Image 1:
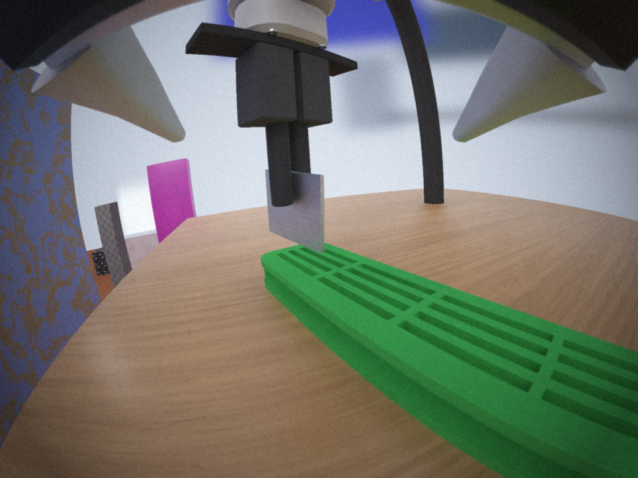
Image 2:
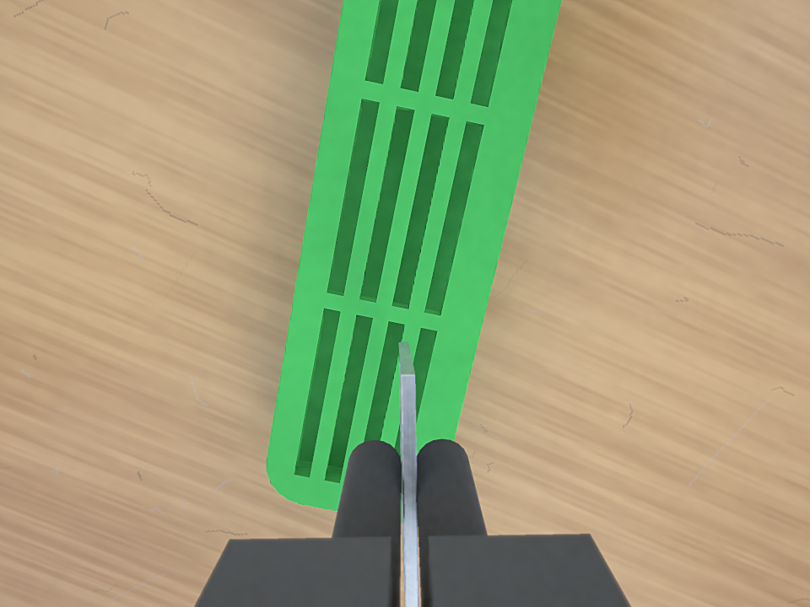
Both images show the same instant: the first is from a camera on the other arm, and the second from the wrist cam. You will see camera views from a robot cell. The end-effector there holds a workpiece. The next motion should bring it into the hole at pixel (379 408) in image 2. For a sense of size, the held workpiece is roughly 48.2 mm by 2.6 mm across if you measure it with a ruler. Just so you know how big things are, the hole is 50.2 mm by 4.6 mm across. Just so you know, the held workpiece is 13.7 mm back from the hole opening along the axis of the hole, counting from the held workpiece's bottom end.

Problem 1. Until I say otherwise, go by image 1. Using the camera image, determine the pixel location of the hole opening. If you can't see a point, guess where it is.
x=307, y=259
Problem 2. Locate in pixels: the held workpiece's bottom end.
x=293, y=240
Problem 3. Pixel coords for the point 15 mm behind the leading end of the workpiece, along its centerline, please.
x=292, y=216
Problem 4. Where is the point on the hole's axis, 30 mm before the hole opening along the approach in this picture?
x=302, y=211
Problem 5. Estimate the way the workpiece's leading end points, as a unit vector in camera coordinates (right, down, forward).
[0.01, 0.93, 0.38]
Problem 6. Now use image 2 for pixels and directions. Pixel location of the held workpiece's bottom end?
x=405, y=435
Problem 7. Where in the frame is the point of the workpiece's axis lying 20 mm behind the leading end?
x=407, y=463
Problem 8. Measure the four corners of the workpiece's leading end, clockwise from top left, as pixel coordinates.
x=398, y=342, x=408, y=341, x=411, y=526, x=401, y=526
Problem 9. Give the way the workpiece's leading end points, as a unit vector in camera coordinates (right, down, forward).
[-0.02, -0.08, 1.00]
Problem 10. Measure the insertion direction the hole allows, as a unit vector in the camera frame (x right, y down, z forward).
[0.01, -0.22, 0.98]
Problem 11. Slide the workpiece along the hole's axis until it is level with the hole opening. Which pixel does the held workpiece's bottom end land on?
x=405, y=413
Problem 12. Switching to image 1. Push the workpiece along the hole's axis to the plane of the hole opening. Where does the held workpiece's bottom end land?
x=296, y=262
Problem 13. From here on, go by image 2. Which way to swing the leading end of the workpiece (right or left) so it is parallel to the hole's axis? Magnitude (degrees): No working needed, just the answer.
1.1° right
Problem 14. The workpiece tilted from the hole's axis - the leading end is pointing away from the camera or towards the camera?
away
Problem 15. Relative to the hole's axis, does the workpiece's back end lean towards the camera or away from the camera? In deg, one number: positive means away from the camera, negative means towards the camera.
-8.1
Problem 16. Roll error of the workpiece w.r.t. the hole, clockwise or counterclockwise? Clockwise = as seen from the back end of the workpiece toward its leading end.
counterclockwise
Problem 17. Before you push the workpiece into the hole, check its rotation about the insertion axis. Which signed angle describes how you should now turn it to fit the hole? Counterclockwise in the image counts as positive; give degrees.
-12.6°
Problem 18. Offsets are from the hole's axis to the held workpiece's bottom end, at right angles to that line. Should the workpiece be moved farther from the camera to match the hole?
No
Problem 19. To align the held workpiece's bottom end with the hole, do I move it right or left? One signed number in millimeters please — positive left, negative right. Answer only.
7
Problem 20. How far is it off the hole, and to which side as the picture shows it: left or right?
7 mm to the right
